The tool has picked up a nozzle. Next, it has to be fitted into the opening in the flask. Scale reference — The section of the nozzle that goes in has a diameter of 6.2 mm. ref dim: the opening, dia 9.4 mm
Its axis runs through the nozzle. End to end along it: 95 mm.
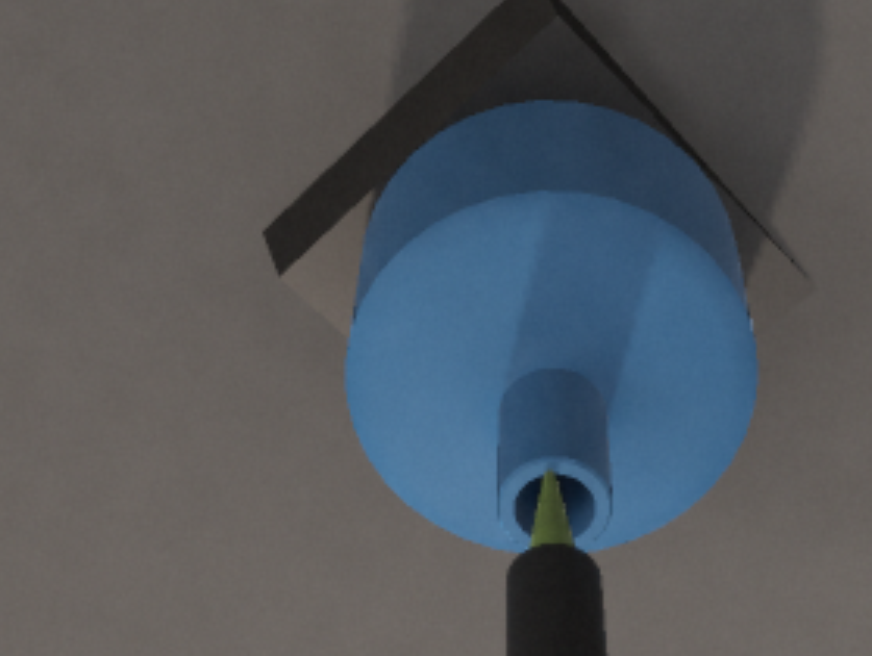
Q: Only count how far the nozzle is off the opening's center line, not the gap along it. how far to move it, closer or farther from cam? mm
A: farther, 5 mm
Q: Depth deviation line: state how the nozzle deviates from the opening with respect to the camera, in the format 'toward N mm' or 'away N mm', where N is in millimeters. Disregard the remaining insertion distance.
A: toward 5 mm
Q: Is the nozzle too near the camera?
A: Yes
